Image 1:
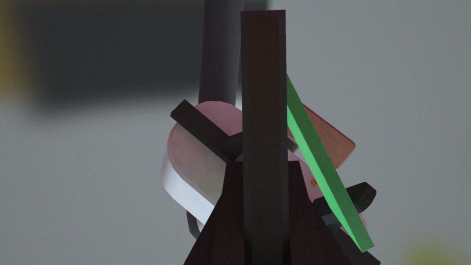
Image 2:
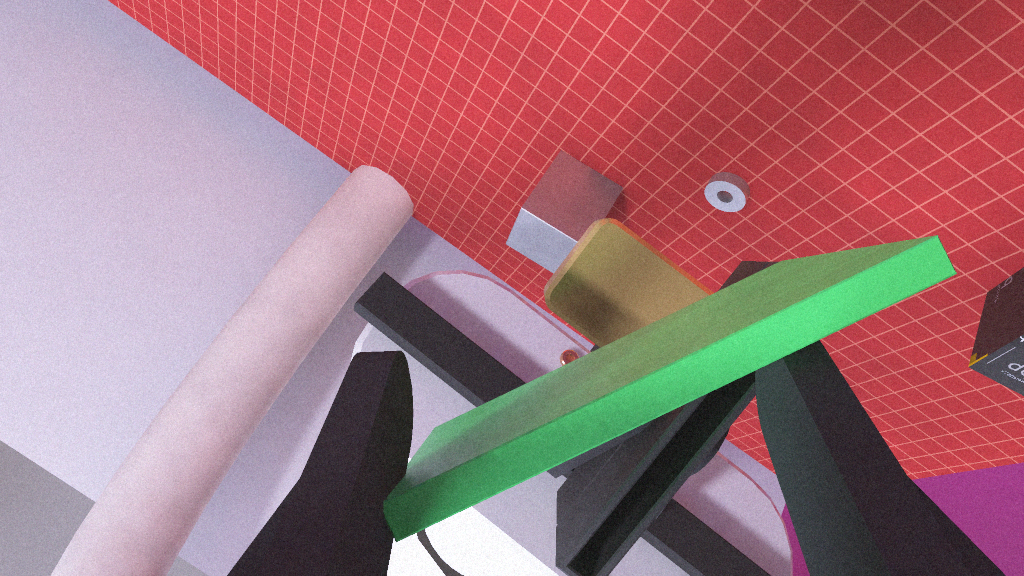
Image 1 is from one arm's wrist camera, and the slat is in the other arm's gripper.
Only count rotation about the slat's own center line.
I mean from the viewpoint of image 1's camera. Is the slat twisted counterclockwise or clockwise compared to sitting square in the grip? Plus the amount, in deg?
23.2° clockwise

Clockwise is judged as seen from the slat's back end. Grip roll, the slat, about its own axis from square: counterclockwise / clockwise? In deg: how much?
23.2° counterclockwise

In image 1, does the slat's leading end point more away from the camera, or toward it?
toward

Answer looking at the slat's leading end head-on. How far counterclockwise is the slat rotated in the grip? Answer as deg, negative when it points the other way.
-23.2
